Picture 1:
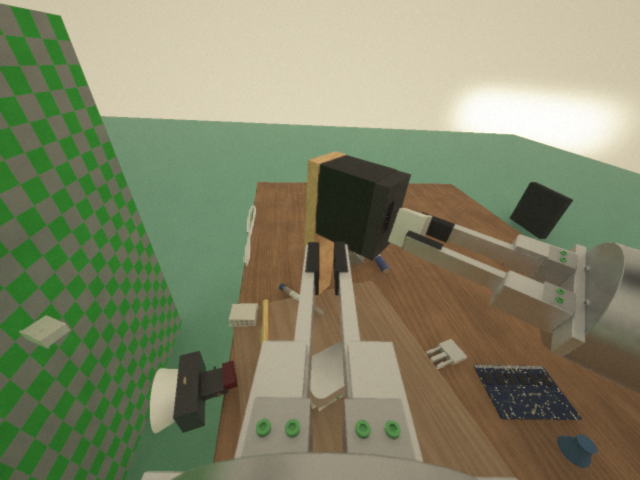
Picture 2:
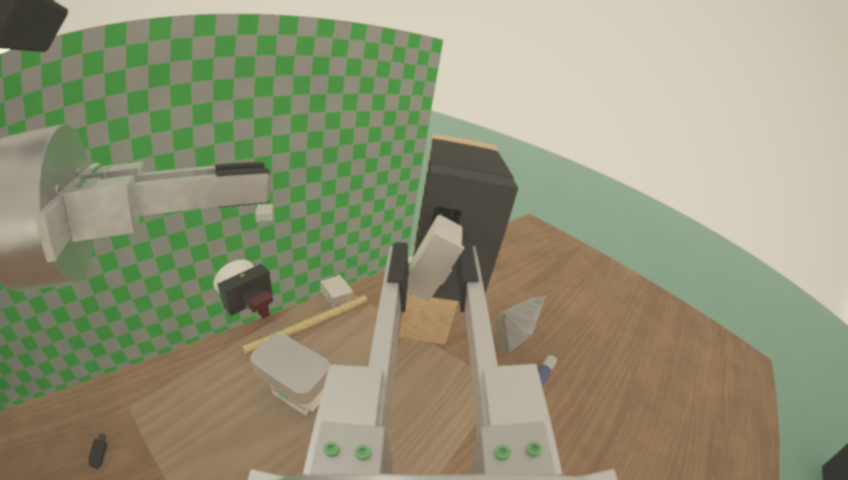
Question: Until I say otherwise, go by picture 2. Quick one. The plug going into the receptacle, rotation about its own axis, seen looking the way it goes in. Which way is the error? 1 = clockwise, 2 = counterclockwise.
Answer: 1
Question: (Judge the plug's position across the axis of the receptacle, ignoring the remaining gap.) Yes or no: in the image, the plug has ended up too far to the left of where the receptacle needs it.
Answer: Yes
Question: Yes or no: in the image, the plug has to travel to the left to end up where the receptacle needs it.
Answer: No
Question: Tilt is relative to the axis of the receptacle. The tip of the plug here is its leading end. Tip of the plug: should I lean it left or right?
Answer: Left.
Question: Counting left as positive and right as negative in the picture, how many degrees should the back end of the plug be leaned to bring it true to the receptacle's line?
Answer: -4.1°
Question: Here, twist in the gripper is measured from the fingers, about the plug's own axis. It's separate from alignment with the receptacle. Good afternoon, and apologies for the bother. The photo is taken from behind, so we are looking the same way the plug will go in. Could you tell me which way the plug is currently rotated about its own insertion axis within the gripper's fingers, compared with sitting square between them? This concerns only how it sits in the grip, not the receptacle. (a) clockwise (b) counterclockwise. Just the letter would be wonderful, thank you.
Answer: a
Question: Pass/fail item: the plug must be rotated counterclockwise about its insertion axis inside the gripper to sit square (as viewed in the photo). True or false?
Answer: True
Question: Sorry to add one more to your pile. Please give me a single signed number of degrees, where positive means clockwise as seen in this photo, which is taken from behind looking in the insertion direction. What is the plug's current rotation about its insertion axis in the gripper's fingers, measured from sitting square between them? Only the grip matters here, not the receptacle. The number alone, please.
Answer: 28.2
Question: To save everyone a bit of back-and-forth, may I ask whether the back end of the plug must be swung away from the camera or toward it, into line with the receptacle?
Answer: Away
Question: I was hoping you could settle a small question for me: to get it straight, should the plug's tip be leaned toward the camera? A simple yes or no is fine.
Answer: Yes
